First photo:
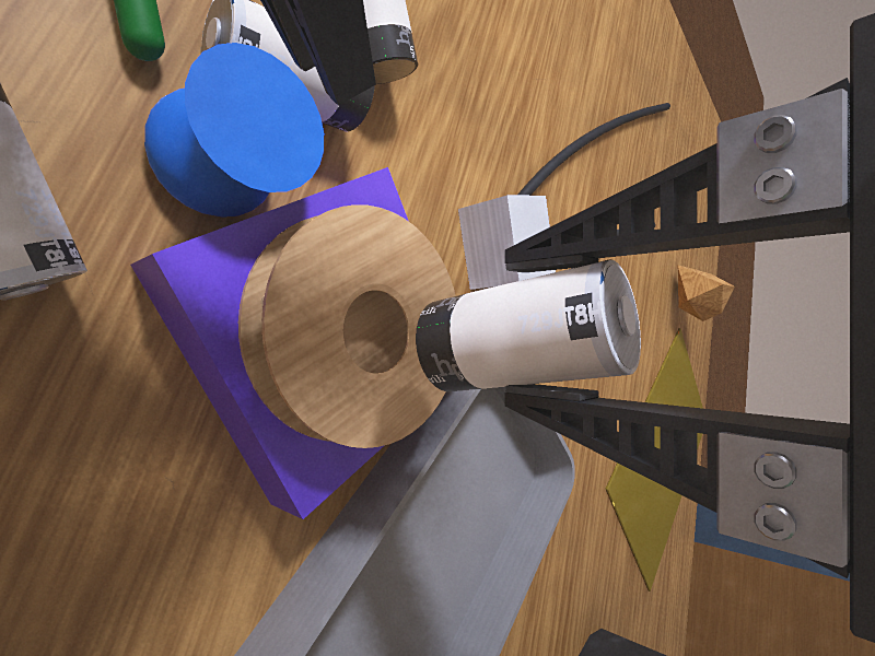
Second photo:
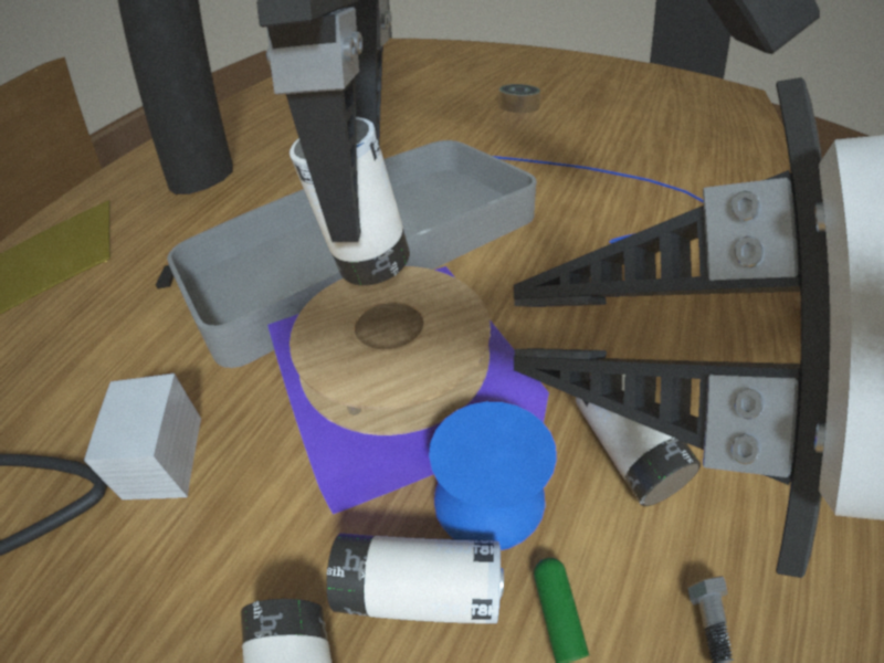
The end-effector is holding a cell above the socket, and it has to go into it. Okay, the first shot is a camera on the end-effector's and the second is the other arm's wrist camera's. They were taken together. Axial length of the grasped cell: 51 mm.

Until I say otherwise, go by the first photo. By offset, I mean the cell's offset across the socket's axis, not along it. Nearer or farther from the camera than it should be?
farther
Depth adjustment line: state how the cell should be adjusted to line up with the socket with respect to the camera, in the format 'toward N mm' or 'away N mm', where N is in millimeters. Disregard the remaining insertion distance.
toward 3 mm
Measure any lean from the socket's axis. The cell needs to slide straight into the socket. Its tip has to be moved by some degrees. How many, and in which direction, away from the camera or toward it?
7 degrees, away from the camera.
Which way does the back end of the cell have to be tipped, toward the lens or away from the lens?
Toward the lens
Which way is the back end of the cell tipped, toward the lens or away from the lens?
Away from the lens
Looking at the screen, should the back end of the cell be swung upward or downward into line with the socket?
downward
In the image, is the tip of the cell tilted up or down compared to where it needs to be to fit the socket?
down
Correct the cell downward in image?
No
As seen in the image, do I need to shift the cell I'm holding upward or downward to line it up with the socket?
upward
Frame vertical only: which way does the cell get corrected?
Toward the top
